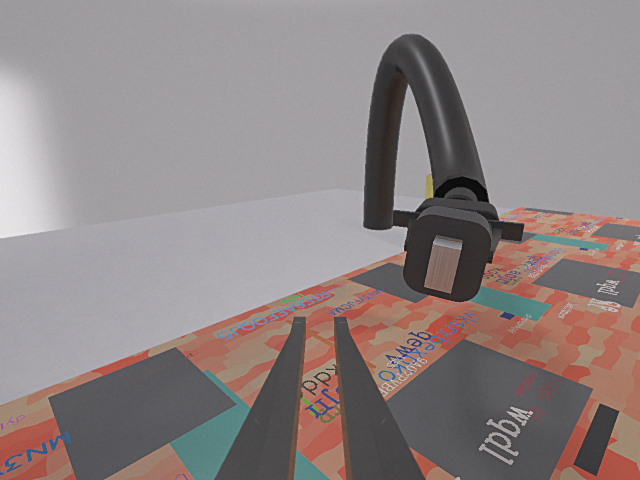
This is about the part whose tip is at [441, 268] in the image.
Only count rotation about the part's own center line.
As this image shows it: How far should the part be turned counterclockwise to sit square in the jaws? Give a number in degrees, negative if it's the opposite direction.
5
